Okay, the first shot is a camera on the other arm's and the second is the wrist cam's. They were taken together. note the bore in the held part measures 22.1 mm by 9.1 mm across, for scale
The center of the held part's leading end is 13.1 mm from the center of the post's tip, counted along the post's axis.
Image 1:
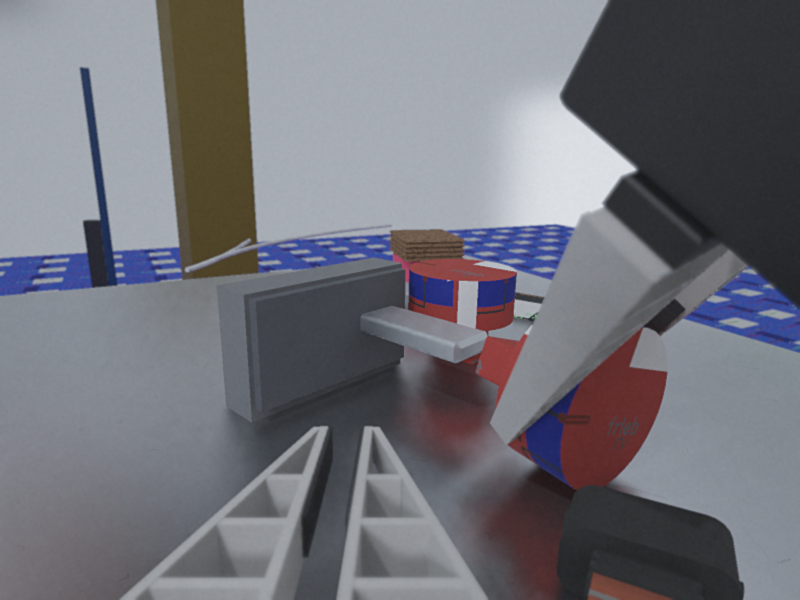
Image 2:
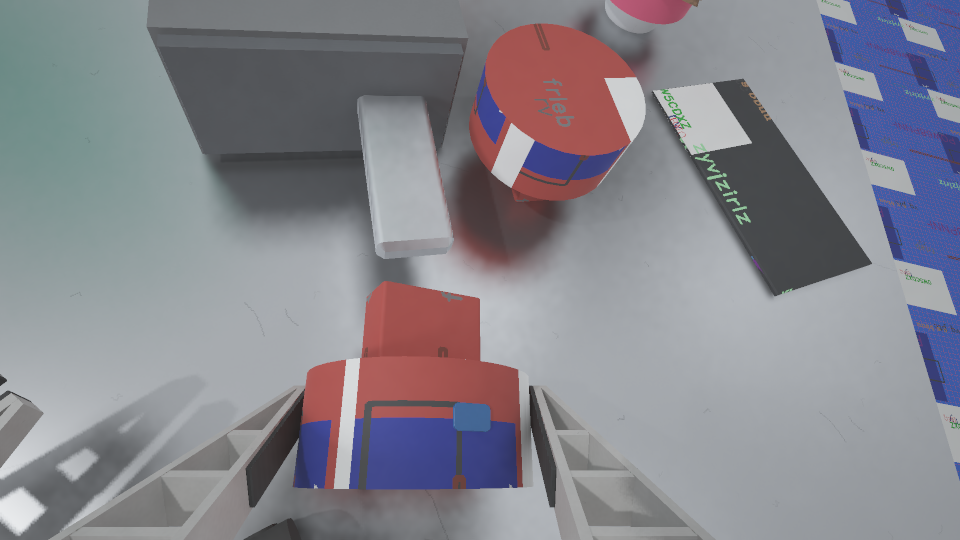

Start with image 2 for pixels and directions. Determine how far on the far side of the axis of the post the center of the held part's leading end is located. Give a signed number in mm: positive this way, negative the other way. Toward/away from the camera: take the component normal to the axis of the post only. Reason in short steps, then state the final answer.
Image 2: leading end at [423, 297], post at [416, 253]
Image 1: leading end at [504, 357], post at [474, 348]
Let g be the gap along the axis, d the offset away from image 2's camera, and s the offset to the right in image 2
s ≈ 0.0 mm
In image 2 it looks 11.8 mm out along the axis: 0.9 g + 0.43 d = 11.8
In image 1 it looks 0.0 mm across the axis (down is positive): 0.83 d - 0.56 s = 0.0
Solving: g = 13.1 mm, d = 0.0 mm
Answer: 0.0

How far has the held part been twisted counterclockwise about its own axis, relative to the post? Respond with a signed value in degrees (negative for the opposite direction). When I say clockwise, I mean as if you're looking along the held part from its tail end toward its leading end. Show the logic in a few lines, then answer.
Across its leading end, its midline runs from [374, 288] to [468, 305]
Matched to the post, that would run from [371, 293] to [473, 300]
So it's rolled about 17° clockwise
Answer: -17

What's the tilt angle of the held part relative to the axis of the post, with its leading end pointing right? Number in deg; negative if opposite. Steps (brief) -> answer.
Leading end at [423, 297]
30 mm back along its center line: [419, 415]
If it were straight, that would be at [443, 413]
The difference has a component of 24.0 px left
At about 4.21 px/mm, that's 24.0 / 4.21 = 5.7 mm
Its tail end leans asin(5.7 / 30) = 11° that way, so its leading end points right
Answer: 11

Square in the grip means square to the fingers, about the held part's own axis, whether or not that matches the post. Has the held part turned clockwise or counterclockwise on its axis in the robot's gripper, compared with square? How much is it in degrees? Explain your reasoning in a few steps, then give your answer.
Across its leading end, its midline runs from [374, 288] to [468, 305]
Square in the fingers, that would run from [372, 297] to [474, 297]
So it's rolled about 29° clockwise
Answer: clockwise, 29 deg

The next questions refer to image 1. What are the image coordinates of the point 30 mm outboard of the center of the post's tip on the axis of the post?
[547, 370]

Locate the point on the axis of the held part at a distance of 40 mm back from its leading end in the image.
[602, 403]

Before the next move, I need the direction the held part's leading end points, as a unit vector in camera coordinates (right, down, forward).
[-0.59, -0.27, 0.76]

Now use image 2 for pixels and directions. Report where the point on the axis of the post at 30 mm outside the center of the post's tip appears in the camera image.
[434, 360]

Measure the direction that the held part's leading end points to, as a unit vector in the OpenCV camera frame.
[0.00, -0.92, 0.39]

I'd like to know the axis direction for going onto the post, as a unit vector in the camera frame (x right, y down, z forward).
[-0.19, -0.90, 0.39]

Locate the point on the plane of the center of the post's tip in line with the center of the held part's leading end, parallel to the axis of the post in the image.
[416, 253]

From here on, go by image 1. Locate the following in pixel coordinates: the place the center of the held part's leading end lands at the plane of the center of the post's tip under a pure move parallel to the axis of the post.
[474, 348]

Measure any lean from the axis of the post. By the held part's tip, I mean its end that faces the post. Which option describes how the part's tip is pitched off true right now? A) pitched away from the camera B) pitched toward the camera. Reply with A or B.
A

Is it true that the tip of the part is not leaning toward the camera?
Yes
